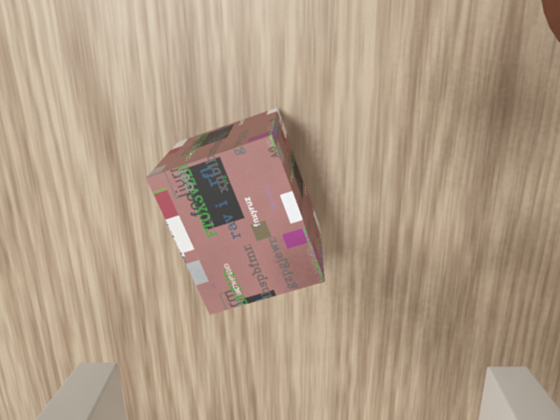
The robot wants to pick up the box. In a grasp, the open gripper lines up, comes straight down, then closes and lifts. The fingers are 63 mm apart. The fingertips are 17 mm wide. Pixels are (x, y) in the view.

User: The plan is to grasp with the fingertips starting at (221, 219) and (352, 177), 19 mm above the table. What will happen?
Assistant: A finger hits the box on the way in.
